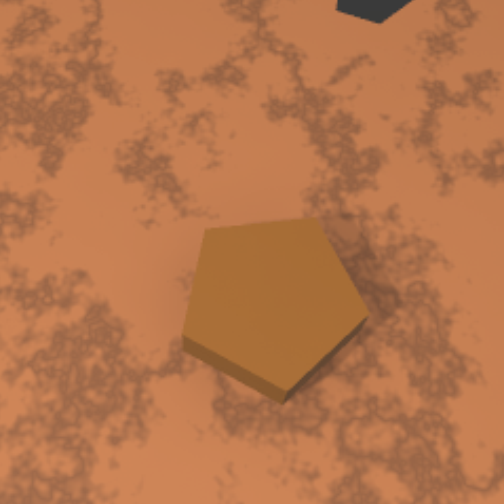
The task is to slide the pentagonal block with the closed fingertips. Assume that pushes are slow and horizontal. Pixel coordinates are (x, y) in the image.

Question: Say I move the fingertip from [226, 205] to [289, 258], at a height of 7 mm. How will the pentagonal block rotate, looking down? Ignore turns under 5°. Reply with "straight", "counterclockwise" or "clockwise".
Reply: clockwise
